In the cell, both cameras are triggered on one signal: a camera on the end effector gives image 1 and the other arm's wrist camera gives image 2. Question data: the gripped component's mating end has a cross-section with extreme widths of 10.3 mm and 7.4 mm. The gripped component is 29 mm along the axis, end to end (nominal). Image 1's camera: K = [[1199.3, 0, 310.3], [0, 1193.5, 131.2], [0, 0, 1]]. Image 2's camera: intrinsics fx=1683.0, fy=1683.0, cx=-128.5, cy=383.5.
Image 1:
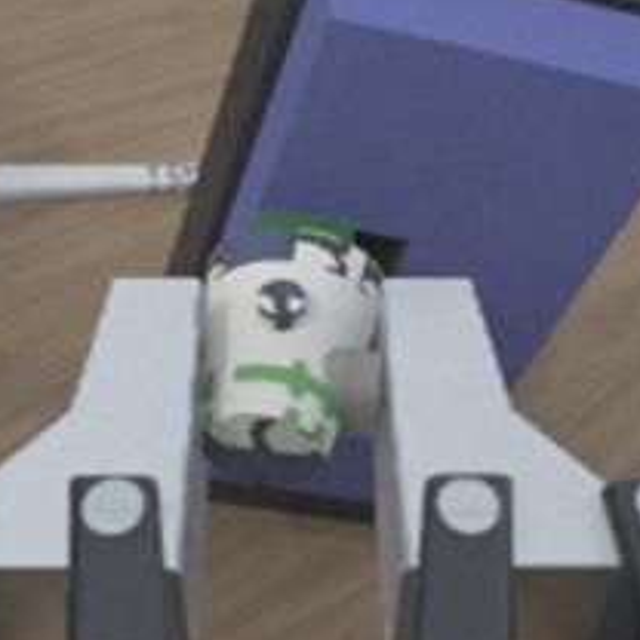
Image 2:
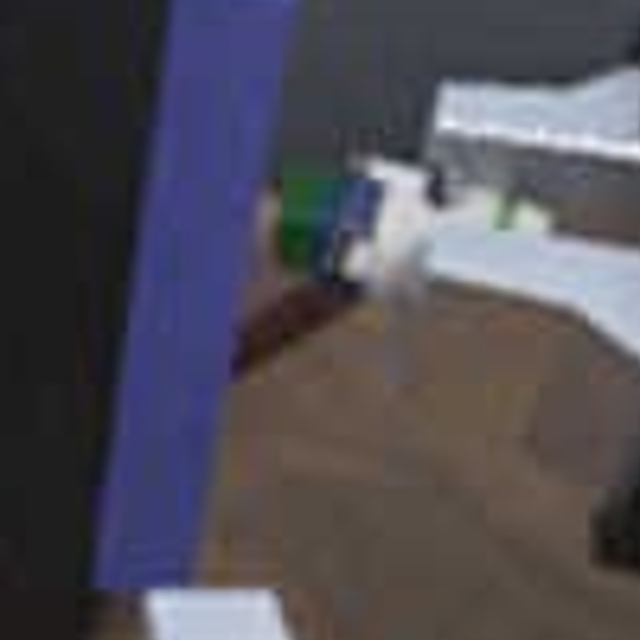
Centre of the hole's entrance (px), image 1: x=344, y=258
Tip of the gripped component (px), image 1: x=305, y=239
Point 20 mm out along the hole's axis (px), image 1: x=350, y=406
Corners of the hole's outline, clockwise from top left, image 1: x=305, y=223, x=406, y=242, x=380, y=291, x=283, y=274
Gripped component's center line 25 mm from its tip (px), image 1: x=268, y=420
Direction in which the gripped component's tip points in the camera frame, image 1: [0.13, -0.59, 0.80]
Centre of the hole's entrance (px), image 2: x=253, y=232
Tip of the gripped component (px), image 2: x=285, y=216
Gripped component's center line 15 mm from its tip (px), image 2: x=417, y=238
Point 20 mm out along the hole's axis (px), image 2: x=423, y=257
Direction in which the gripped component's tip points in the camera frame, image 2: [-0.91, -0.20, 0.36]
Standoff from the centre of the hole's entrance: 3.2 mm
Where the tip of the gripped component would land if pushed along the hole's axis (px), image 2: x=257, y=212
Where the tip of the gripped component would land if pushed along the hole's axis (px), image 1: x=305, y=218
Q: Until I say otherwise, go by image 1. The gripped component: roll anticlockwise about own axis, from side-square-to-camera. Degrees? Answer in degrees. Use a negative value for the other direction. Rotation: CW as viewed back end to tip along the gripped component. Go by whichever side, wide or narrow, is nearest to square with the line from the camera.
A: 8
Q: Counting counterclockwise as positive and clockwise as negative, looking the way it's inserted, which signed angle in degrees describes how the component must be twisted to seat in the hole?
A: -16°
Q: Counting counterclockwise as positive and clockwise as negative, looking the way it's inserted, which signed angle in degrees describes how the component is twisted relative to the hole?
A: 16°
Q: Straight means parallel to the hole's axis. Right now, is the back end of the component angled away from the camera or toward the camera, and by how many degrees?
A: Toward the camera, 6 degrees
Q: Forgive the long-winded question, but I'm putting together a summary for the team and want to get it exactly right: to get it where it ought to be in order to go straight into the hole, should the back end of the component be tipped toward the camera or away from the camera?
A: Away
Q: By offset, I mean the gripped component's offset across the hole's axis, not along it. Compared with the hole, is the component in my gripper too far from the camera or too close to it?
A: It's too close to the camera.
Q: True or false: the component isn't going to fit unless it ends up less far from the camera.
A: False
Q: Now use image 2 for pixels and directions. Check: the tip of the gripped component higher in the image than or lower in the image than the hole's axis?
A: Higher
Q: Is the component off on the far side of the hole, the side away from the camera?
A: No
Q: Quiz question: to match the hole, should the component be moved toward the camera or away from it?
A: Away from it
